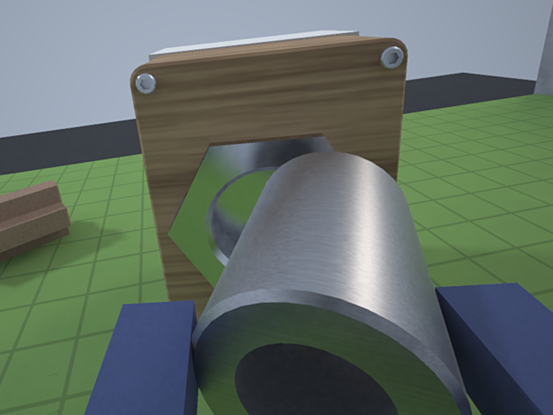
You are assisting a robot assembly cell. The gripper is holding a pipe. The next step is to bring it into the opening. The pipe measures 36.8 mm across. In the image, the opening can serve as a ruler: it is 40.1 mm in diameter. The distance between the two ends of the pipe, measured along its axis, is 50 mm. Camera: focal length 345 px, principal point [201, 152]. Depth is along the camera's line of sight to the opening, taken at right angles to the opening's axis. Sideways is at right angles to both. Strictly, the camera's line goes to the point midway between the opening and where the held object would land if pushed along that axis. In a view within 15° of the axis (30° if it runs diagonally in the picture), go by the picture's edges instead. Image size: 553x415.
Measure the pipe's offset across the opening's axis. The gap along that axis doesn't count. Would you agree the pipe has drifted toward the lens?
Yes

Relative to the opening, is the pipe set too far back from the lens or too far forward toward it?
Too far forward toward the lens, 10 mm.

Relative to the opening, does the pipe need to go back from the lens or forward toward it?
Back from the lens, 10 mm.

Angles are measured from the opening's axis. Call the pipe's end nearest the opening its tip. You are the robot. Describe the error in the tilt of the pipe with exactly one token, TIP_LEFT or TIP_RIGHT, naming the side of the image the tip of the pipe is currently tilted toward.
TIP_RIGHT

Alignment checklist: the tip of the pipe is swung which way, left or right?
right

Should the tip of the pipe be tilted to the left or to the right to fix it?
The tip should be tilted to the left.

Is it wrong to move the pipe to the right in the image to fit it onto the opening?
Yes
